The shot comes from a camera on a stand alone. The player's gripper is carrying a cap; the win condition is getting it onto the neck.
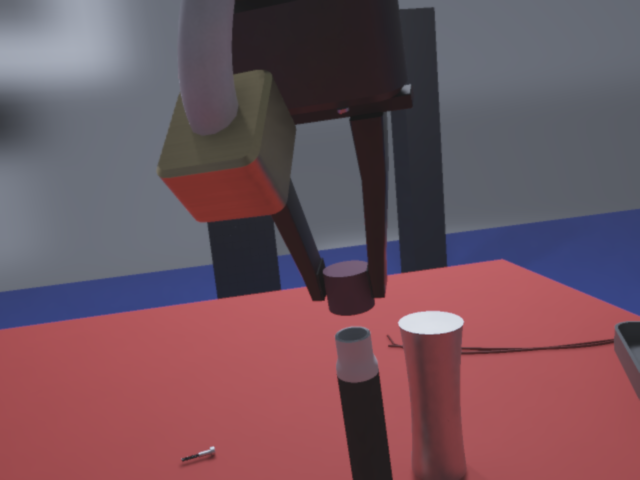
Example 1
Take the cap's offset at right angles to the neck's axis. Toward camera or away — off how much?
8 mm away from the camera.
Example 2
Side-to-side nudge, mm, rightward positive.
-2 mm
